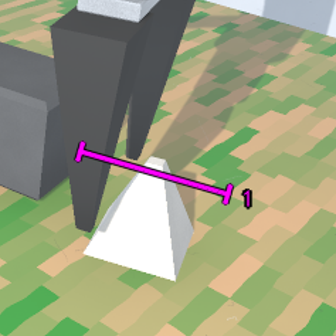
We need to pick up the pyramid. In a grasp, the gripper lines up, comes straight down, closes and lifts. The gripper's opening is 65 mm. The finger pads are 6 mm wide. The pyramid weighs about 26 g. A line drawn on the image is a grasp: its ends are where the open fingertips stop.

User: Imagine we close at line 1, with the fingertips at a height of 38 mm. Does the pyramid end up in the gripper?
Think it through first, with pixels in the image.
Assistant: Open fingertips: [80, 151] and [227, 194]
Way in: clear.
The fingers overlap it by 4 mm from their tips.
Width at the pads: 9 mm
Once gripped, the pads press on it about 25° from head-on.
Weight: about 26 g
Center of mass: [144, 219], 2 mm horizontally from the middle of where it's gripped
The pads can hold that.
Answer: Yes.
